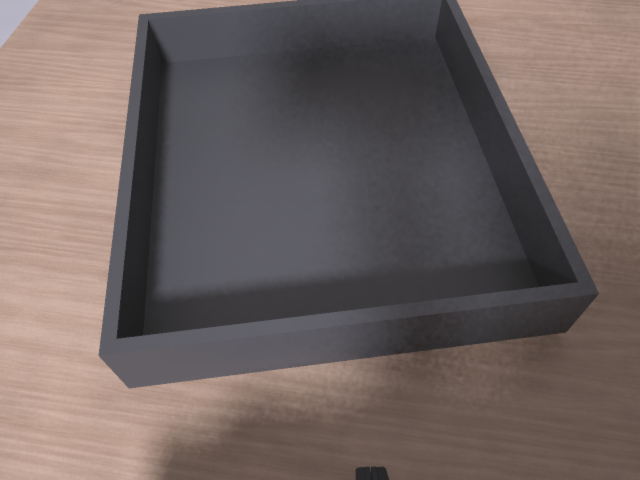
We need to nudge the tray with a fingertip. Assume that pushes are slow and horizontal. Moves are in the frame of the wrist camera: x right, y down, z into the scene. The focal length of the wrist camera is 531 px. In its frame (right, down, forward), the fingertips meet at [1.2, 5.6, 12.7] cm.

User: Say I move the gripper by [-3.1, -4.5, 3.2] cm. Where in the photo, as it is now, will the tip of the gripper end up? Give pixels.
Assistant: [256, 275]

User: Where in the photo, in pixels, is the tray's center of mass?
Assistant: [320, 159]

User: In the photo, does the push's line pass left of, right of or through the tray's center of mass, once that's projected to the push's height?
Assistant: Left of it

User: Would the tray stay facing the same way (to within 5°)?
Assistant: No.

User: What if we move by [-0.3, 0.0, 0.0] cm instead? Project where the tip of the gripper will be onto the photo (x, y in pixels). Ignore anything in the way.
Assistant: [359, 472]

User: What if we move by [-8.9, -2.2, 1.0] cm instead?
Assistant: [24, 372]
